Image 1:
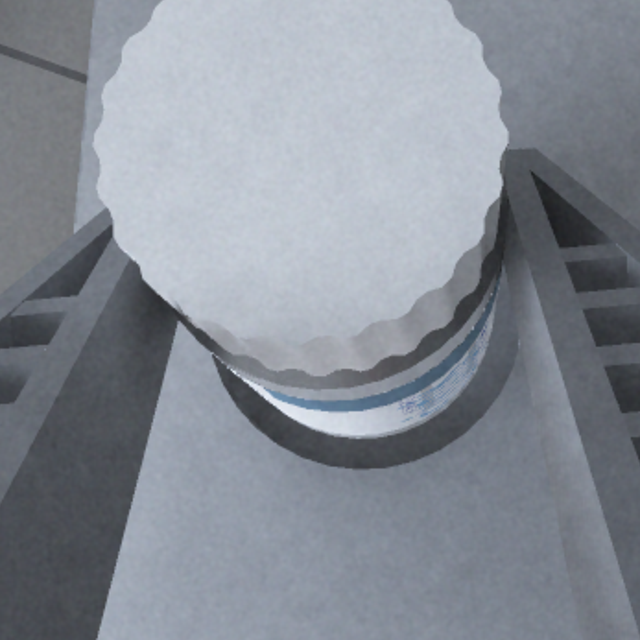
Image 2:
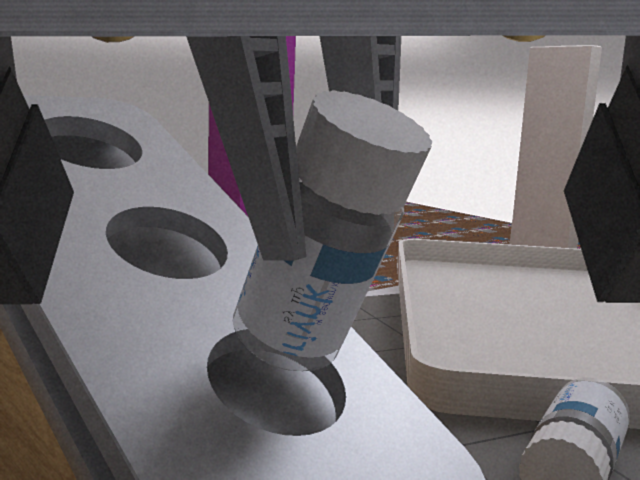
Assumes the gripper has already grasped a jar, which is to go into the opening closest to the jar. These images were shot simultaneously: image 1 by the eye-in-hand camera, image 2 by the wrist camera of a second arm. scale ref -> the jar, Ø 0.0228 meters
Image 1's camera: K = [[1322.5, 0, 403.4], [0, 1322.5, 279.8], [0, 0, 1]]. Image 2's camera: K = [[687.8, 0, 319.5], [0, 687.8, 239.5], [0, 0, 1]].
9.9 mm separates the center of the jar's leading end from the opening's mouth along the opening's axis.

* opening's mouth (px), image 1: (364, 309)
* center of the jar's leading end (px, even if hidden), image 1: (364, 312)
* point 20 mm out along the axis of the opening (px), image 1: (347, 265)
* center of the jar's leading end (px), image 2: (284, 337)
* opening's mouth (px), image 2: (278, 377)
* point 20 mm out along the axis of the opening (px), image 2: (308, 306)
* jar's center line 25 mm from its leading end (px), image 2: (324, 239)
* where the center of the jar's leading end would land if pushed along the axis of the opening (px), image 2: (269, 372)
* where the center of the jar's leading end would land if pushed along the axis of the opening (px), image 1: (371, 330)
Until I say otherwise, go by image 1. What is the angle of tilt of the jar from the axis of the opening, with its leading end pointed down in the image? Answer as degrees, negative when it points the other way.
0
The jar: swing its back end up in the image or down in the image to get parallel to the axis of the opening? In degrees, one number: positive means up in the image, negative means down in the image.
0
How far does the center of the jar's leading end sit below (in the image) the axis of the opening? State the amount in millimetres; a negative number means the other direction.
2.1
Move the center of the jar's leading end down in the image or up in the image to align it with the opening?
up
